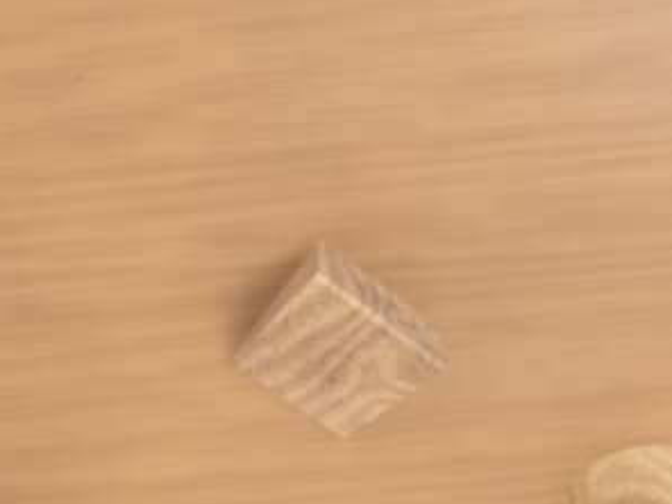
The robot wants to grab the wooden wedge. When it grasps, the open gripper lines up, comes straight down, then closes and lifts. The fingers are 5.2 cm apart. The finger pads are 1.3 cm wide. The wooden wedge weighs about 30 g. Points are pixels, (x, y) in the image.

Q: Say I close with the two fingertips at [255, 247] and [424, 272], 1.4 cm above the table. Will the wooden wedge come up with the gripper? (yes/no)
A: no
